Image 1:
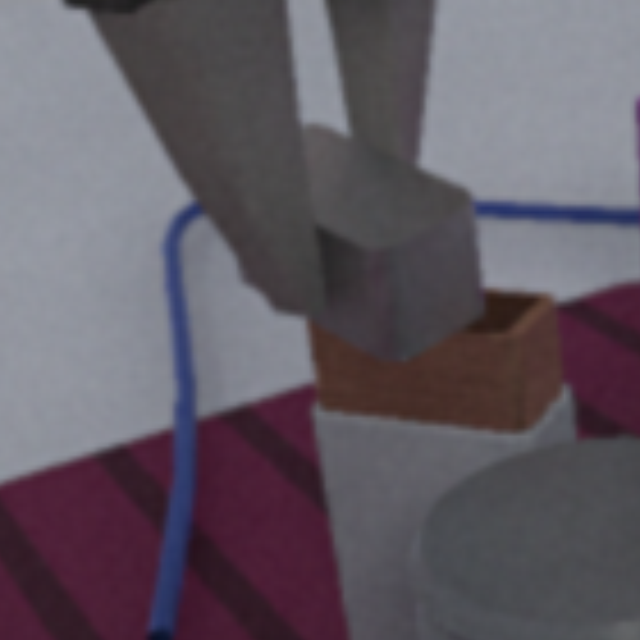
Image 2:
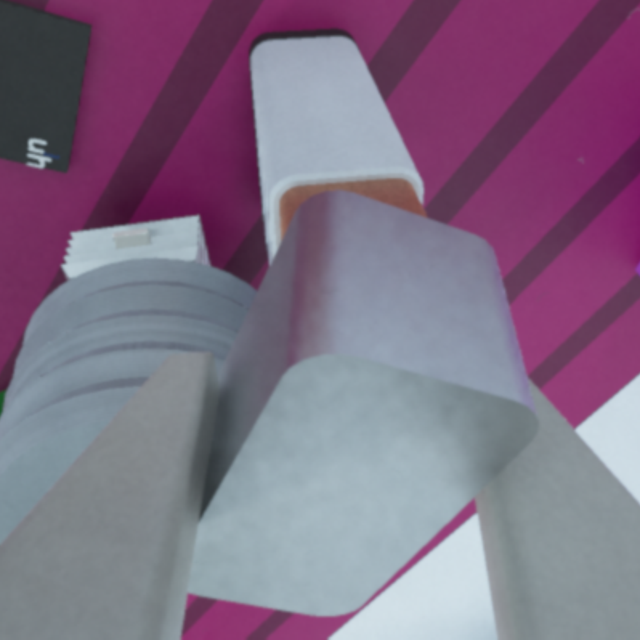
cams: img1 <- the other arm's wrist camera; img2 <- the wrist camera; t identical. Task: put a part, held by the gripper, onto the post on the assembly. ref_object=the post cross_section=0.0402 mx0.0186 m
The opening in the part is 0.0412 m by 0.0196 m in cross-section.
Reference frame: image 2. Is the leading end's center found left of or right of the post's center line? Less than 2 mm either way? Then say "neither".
Left
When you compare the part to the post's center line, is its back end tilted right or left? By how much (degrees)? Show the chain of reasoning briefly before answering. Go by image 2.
Leading end at [331, 349]
20 mm back along its center line: [329, 507]
If it were straight, that would be at [360, 496]
The difference has a component of 33.2 px left
At about 10.58 px/mm, that's 33.2 / 10.58 = 3.1 mm
Its back end leans asin(3.1 / 20) = 9° that way, so its leading end points right
Answer: Left, 9°
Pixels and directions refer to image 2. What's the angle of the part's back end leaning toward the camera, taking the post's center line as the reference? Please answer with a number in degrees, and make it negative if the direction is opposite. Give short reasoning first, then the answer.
If it were straight, the part would be seen about 44° from end-on
It's seen about 48° from end-on
Its back end leans 48 - 44 = 4° away from the camera, so its leading end points toward the camera
Answer: -4
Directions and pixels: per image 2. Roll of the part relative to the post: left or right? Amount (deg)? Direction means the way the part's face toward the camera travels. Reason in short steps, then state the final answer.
Across its leading end, its midline runs from [241, 324] to [415, 372]
Matched to the post, that would run from [237, 349] to [425, 349]
So it's rolled about 23° right
Answer: Right, 23°
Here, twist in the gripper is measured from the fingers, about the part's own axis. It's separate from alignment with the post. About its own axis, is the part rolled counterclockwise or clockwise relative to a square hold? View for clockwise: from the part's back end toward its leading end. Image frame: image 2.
Clockwise
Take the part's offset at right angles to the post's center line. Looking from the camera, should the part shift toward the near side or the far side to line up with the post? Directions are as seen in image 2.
Far side
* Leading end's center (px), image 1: [359, 293]
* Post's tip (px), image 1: [429, 306]
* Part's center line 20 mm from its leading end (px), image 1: [342, 186]
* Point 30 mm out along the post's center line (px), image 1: [407, 133]
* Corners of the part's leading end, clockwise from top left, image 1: [229, 277], [328, 225], [496, 310], [394, 369]
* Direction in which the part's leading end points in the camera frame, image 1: [0.09, 0.78, 0.62]
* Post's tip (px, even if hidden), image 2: [367, 380]
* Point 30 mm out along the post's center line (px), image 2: [423, 606]
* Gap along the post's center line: 3.8 mm
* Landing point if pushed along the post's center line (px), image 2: [327, 328]
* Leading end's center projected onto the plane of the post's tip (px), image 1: [362, 313]
